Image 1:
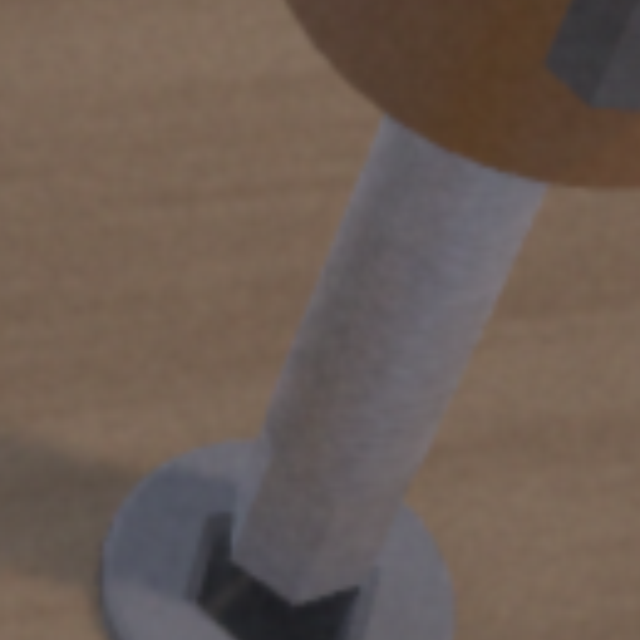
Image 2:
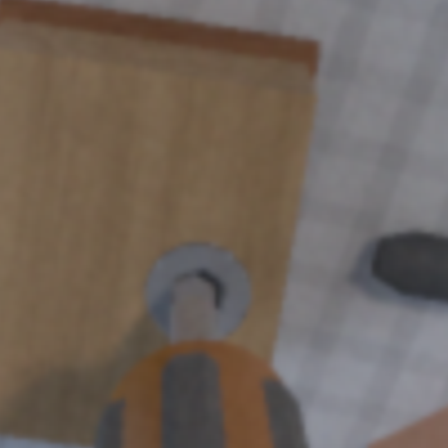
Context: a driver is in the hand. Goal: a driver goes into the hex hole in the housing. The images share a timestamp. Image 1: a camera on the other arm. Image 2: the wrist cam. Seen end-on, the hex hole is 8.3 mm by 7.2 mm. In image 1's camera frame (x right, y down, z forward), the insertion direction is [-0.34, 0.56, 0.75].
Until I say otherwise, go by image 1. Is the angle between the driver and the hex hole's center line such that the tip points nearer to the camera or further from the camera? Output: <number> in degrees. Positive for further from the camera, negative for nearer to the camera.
3.2
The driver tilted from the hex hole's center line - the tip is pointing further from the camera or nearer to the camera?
further
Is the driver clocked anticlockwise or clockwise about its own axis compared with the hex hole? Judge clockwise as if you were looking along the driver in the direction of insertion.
anticlockwise
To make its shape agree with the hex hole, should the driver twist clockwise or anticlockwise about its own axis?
clockwise
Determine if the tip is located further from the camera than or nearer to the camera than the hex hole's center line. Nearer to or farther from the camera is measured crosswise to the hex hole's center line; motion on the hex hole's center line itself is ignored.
further
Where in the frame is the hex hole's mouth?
(283, 584)
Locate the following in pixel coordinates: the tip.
(298, 541)
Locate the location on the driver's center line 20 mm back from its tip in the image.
(397, 310)
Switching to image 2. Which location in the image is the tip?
(193, 295)
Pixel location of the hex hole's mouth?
(198, 295)
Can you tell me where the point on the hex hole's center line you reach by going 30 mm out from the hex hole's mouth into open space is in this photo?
(195, 362)
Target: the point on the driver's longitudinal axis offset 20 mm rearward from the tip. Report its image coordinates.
(196, 344)
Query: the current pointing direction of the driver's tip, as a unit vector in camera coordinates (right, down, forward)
[-0.04, -0.30, 0.95]
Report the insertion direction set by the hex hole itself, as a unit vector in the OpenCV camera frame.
[0.00, -0.26, 0.97]
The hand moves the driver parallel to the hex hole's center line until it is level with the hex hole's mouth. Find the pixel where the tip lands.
(193, 291)
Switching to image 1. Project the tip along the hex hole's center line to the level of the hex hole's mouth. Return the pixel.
(288, 566)
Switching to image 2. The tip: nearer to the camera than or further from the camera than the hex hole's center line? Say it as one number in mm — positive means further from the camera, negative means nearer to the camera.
-0.6
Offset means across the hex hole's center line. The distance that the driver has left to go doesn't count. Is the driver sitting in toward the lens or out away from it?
in
